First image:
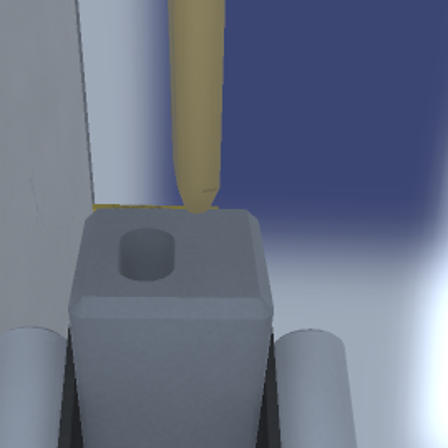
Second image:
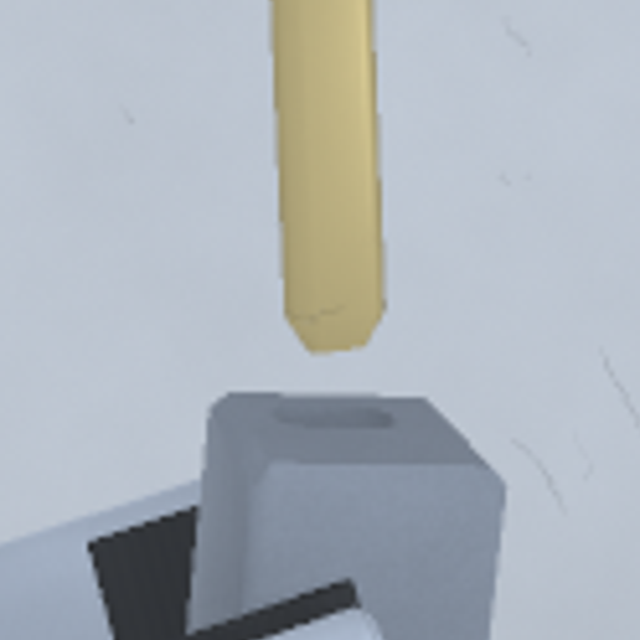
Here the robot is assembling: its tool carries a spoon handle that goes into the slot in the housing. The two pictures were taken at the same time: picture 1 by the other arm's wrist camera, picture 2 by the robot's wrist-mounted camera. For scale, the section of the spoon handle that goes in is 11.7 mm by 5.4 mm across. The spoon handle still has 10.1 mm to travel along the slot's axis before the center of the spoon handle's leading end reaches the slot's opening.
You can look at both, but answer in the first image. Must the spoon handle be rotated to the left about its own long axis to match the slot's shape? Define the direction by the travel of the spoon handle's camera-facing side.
yes

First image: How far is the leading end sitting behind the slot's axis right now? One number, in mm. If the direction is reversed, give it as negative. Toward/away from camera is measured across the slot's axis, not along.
-2.6

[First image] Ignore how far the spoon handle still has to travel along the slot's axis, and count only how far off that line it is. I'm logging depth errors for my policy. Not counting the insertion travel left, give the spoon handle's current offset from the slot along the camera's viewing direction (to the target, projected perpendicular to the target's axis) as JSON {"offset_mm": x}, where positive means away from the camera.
{"offset_mm": -2.6}

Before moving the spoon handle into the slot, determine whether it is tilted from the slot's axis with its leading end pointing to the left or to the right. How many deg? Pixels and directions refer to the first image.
right, 2 degrees

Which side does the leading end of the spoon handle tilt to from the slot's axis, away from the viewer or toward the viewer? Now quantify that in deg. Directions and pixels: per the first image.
away, 8 degrees

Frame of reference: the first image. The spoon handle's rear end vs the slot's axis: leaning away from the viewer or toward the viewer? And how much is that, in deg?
toward, 8 degrees
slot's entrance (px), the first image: (146, 253)
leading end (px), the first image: (195, 197)
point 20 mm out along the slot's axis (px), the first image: (144, 116)
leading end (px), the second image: (337, 347)
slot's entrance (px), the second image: (334, 416)
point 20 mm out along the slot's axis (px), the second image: (351, 248)
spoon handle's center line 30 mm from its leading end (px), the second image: (325, 79)
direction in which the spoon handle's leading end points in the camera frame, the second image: [0.04, 1.00, 0.08]
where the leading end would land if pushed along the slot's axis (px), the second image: (327, 435)
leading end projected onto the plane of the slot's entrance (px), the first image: (193, 263)

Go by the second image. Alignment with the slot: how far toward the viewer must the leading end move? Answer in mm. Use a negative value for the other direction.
-7.3

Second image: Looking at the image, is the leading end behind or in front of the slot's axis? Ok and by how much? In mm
in front, 7.3 mm
